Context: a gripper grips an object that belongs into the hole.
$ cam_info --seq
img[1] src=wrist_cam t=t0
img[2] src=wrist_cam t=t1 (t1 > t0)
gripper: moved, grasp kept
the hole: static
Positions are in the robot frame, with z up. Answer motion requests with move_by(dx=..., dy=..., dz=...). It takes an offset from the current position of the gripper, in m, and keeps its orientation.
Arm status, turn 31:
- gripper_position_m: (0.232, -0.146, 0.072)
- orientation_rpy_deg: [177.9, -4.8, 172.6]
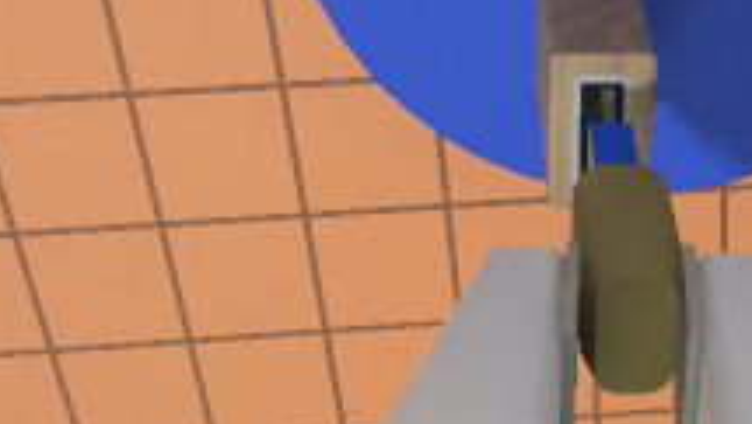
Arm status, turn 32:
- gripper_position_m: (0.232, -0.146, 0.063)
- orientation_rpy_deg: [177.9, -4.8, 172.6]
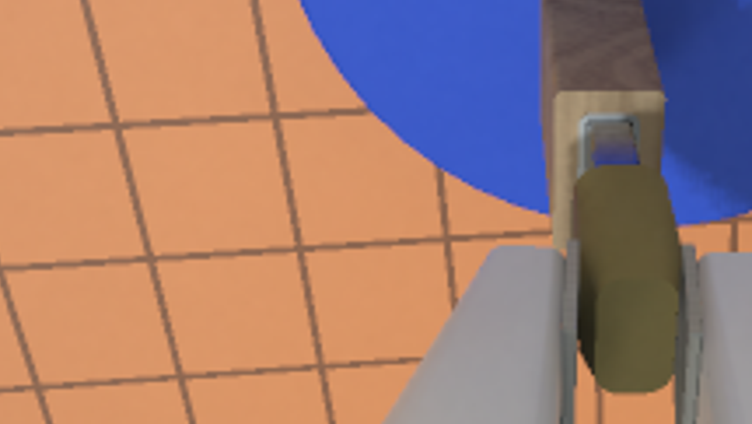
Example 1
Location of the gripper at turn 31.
(0.232, -0.146, 0.072)
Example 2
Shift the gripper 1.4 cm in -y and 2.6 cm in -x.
move_by(dx=-0.026, dy=-0.014, dz=0.000)
